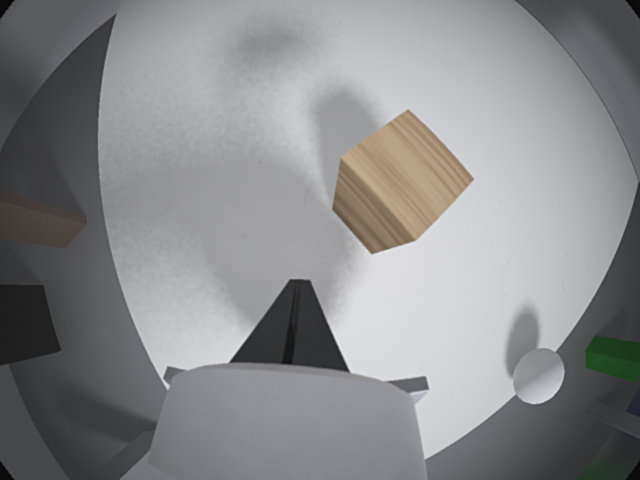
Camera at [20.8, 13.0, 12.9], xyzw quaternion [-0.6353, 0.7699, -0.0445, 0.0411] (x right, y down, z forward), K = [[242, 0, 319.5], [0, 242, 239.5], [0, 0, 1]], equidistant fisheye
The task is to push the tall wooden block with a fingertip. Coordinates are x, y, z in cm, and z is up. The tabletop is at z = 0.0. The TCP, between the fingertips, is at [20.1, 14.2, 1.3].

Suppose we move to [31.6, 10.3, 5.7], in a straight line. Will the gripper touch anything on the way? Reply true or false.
true

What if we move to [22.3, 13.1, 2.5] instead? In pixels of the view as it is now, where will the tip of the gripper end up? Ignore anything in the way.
[312, 235]

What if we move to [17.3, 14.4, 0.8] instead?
[307, 340]

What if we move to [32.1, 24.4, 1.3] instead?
[135, 135]

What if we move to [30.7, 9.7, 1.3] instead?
[344, 93]
